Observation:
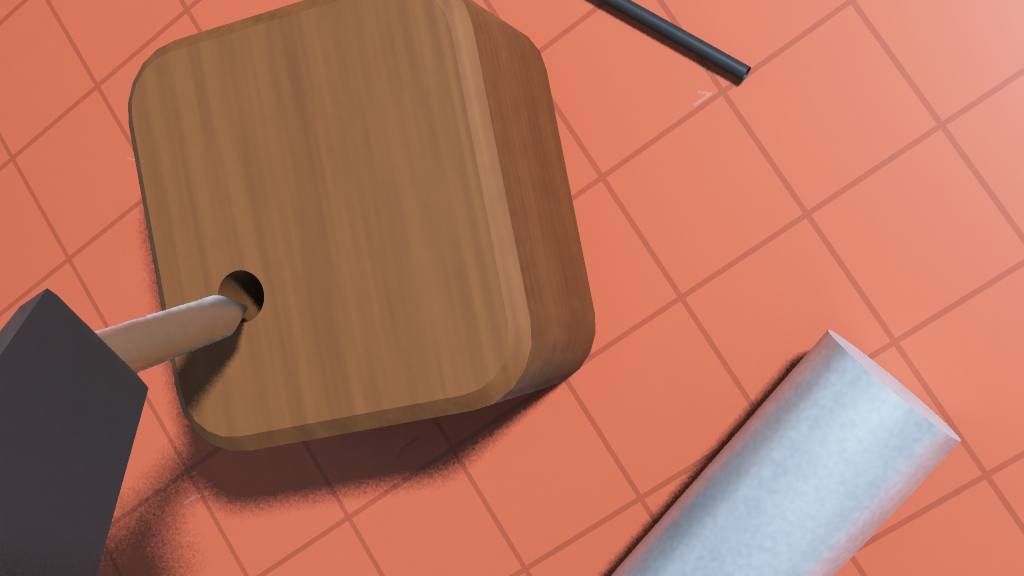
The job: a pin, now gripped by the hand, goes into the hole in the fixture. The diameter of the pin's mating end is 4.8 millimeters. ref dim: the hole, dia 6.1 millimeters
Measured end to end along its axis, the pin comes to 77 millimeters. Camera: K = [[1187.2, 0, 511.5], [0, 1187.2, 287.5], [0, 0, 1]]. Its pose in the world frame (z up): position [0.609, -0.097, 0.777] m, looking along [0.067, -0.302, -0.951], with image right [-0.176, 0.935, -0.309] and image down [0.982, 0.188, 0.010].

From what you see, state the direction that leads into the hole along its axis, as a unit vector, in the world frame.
[0.00, 0.00, -1.00]
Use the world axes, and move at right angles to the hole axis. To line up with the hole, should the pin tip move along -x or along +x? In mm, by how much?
1.1 mm -x
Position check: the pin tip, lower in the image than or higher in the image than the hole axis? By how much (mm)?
1.3 mm lower
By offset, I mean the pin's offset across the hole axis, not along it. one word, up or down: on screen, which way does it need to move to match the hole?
up
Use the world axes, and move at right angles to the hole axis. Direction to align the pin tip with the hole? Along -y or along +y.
-y
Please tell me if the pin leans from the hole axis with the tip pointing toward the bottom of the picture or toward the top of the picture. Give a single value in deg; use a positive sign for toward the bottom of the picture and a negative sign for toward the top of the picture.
-7
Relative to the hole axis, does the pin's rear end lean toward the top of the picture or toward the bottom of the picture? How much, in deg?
7° down
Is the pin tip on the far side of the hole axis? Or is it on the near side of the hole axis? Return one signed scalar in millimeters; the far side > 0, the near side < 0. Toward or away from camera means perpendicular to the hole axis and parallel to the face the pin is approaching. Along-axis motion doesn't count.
-0.6
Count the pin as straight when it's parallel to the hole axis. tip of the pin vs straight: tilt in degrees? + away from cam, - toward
+7°
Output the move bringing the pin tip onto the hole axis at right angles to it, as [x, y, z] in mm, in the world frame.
[-1.1, -0.9, 0.0]
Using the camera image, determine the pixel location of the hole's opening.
[240, 296]
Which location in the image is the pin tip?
[244, 307]
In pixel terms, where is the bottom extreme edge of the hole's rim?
[241, 322]
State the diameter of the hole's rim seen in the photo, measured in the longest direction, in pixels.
53
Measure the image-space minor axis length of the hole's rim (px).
46
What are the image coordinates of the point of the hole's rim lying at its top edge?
[239, 270]
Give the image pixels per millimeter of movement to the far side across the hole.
7.6
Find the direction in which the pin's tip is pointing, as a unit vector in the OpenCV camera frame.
[0.18, -0.13, 0.97]
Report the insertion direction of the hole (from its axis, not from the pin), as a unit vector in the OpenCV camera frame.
[0.31, -0.01, 0.95]
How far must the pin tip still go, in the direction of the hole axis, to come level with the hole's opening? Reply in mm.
0.2 mm
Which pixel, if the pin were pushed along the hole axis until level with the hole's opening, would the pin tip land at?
[245, 307]
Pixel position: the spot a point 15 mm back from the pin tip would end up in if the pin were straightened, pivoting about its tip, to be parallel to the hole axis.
[168, 311]
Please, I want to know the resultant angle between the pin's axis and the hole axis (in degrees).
10
